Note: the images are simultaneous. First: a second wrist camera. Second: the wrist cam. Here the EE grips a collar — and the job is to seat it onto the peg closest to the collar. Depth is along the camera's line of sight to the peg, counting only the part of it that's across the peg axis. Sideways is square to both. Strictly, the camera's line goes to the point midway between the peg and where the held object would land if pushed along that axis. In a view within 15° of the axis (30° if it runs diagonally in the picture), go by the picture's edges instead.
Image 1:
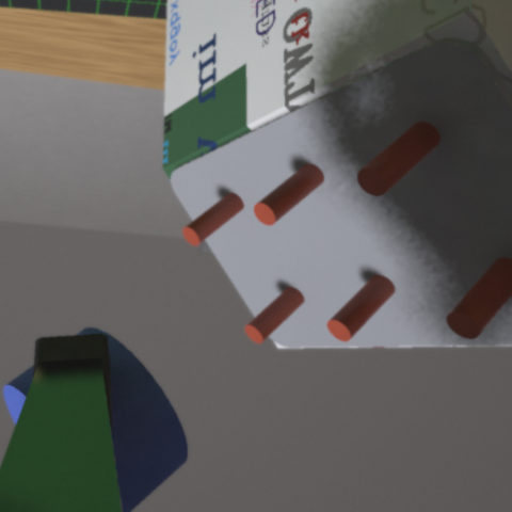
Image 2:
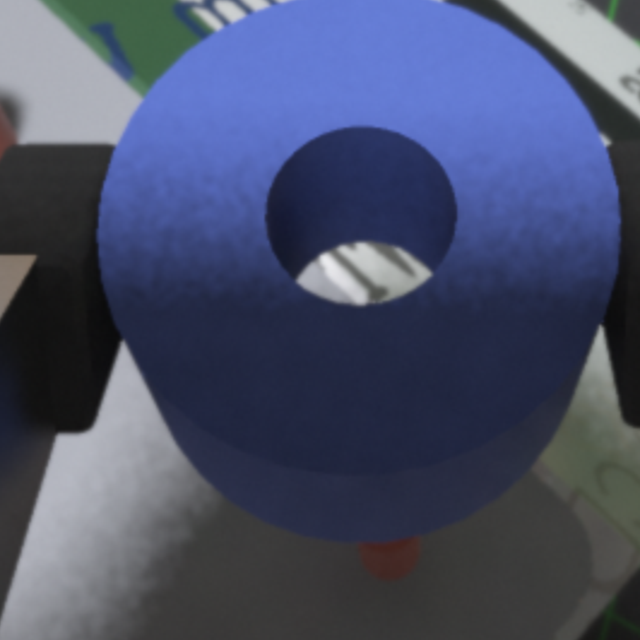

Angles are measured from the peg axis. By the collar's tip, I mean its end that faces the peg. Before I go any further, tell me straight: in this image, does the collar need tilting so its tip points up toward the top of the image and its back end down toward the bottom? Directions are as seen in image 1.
Yes
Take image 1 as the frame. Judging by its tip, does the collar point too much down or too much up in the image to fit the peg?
down
